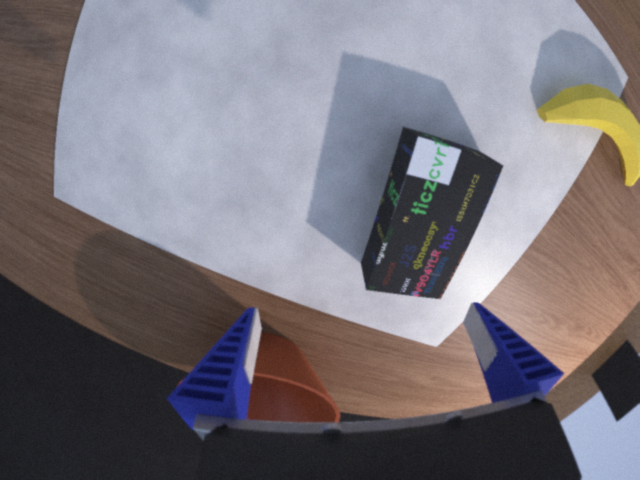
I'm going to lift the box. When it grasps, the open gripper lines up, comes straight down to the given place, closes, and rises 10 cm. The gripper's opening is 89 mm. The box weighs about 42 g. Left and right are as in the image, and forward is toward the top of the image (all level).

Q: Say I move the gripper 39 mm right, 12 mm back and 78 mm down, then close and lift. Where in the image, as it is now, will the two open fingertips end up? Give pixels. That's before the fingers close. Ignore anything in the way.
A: (342, 242) and (468, 242)

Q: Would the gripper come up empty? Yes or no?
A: No

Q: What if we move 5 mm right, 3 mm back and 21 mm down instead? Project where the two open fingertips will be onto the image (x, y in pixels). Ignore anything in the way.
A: (277, 289) and (457, 286)

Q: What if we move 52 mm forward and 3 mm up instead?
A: (238, 204) and (508, 208)

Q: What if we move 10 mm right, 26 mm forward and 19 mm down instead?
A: (284, 240) and (485, 240)

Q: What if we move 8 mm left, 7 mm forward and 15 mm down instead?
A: (245, 281) and (443, 279)
